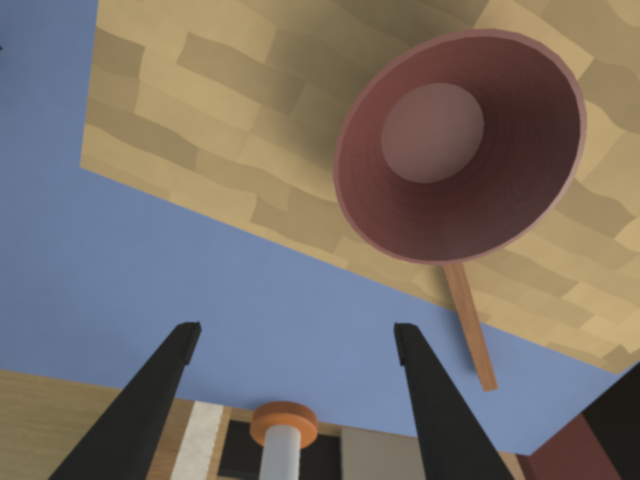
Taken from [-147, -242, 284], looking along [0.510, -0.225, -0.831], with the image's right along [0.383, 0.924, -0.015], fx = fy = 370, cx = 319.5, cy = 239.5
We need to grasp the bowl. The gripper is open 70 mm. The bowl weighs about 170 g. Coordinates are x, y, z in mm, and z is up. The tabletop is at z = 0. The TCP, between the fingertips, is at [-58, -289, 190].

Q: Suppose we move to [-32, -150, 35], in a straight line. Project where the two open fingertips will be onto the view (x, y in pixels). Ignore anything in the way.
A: [466, 122] and [572, 121]

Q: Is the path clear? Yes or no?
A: No

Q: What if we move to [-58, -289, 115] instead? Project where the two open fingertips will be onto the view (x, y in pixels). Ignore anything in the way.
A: [240, 220] and [372, 220]

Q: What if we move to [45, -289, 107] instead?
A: [316, 332] and [417, 332]
